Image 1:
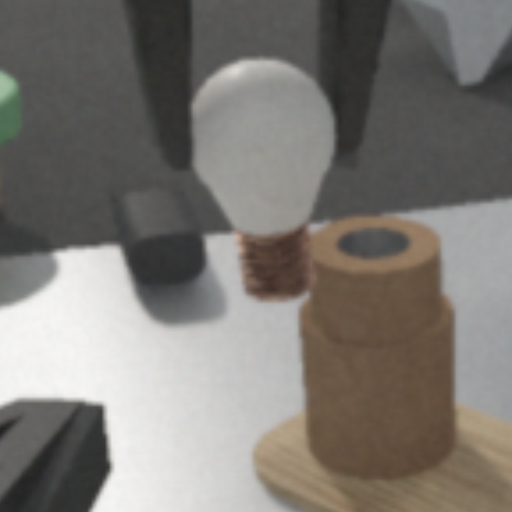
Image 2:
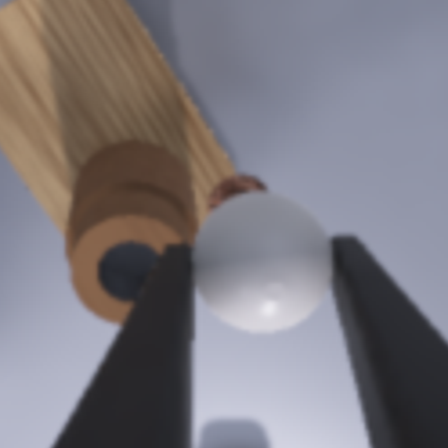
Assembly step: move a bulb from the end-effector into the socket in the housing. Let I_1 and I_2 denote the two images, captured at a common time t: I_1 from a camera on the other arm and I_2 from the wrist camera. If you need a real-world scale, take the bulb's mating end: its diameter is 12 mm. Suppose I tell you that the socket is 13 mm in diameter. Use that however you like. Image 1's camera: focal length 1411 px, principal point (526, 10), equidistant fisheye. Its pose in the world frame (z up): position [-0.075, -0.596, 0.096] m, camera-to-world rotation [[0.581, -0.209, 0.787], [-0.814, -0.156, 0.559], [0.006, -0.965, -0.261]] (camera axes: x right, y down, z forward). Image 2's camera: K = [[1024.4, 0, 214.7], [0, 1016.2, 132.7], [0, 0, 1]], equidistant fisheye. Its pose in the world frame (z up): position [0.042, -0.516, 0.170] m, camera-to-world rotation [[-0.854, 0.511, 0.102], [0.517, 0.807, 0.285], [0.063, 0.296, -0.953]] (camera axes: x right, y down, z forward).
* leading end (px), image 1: (279, 286)
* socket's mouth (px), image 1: (373, 242)
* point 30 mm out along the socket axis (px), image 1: (367, 75)
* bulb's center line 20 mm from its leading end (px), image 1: (265, 169)
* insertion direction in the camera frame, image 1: [-0.01, 0.97, 0.26]
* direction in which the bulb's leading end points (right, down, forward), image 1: [0.05, 0.96, 0.28]
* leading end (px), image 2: (239, 203)
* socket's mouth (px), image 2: (131, 272)
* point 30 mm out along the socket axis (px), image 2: (129, 350)
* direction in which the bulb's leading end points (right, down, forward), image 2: [-0.12, -0.29, 0.95]
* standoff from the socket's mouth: 2 mm
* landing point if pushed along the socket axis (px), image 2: (238, 200)
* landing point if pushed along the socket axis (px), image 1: (280, 295)
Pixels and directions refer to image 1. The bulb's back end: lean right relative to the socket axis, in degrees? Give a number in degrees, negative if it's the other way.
-3
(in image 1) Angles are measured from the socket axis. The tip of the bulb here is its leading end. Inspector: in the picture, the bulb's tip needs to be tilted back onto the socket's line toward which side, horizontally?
Left
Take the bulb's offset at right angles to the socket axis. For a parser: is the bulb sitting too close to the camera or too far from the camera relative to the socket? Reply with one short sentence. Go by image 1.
It is too close to the camera.
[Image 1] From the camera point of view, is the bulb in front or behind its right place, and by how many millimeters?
In front, 19 mm
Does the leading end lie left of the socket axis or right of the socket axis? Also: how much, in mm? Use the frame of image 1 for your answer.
16 mm left
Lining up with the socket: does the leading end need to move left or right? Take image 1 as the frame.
right
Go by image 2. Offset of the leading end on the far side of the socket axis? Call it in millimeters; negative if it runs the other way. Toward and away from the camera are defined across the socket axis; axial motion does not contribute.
-13
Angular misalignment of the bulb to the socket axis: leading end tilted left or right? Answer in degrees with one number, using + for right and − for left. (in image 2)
-3
